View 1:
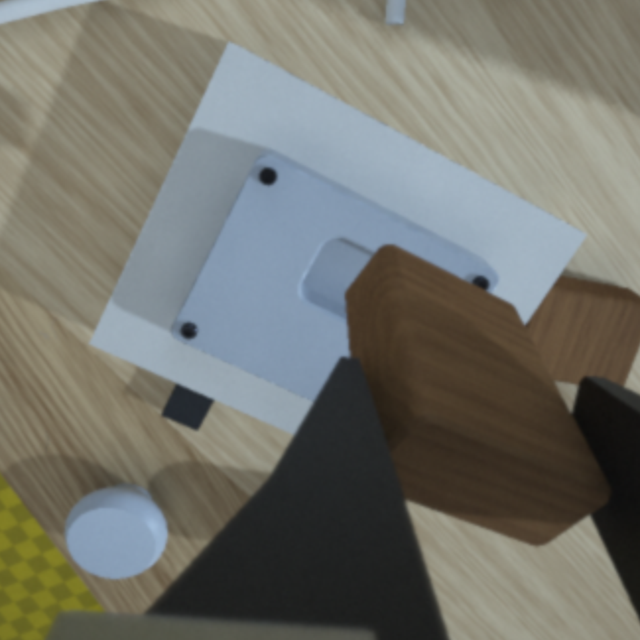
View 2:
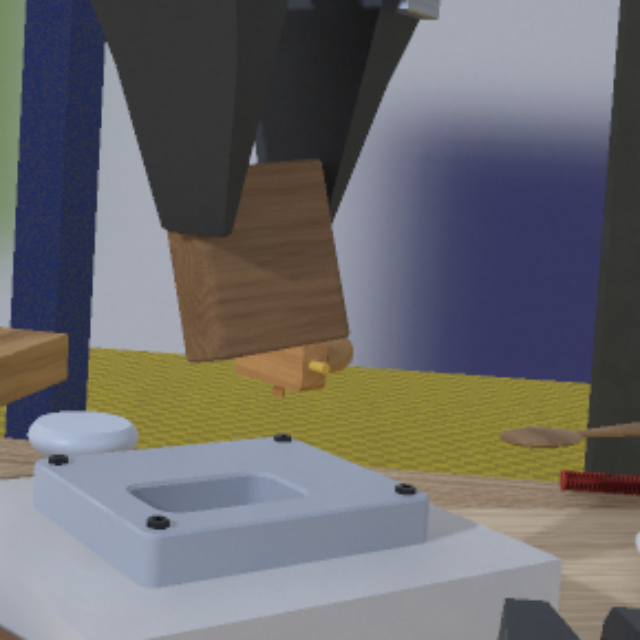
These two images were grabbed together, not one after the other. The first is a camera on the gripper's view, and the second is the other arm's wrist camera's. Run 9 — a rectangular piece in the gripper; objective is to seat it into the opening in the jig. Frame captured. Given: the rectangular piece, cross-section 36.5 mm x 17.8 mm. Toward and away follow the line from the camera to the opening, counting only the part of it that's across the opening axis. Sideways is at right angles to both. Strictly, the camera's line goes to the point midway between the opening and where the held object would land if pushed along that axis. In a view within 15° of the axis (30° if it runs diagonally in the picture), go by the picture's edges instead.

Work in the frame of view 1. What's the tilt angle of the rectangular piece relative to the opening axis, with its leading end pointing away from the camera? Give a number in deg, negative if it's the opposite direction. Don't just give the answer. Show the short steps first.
If it were straight, the rectangular piece would be seen about 28° from end-on
It's seen about 42° from end-on
Its tail end leans 42 - 28 = 14° away from the camera, so its leading end points towards the camera
=> -14
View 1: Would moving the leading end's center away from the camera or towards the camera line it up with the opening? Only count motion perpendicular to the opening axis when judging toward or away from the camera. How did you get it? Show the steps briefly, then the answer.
View 1: leading end at (430, 301), opening at (373, 294)
View 2: leading end at (269, 350), opening at (218, 490)
Let g be the gap along the axis, d the offset away from view 1's camera, and s the offset to the right in view 1
s ≈ 13.2 mm
In view 1 it looks 4.5 mm out along the axis: 0.43 g + 0.9 d - 0.09 s = 4.5
In view 2 it looks 32.4 mm out along the axis: 0.96 g + 0.04 d - 0.28 s = 32.4
Solving: g = 38.1 mm, d = -11.9 mm
=> away
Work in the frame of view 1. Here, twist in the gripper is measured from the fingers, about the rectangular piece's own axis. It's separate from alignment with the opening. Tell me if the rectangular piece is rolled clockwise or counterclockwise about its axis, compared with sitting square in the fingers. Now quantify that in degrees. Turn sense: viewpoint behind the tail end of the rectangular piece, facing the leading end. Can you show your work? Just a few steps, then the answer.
Across its leading end, its midline runs from (409, 325) to (452, 275)
Square in the fingers, that would run from (423, 328) to (438, 271)
So it's rolled about 25° clockwise
=> 25 deg clockwise
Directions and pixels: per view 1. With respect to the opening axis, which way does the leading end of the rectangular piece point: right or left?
right
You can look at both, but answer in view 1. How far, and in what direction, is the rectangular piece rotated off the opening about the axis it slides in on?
2 degrees clockwise
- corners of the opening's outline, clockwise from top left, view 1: (330, 232), (451, 293), (412, 353), (294, 296)
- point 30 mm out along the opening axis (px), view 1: (387, 346)
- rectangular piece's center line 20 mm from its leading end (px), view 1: (451, 371)
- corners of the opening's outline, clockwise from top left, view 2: (122, 486), (262, 470), (313, 494), (167, 513)
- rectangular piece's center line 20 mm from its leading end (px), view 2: (255, 265)
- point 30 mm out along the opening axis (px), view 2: (225, 370)
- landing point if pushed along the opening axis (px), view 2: (259, 511)
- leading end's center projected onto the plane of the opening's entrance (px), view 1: (401, 244)
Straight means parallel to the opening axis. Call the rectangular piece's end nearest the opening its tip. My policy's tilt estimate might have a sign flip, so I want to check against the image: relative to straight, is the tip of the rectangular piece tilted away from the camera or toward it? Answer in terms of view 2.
The tip is tilted toward the camera.
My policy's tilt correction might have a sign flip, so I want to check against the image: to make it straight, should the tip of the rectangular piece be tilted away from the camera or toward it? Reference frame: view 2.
The tip should be tilted away from the camera.
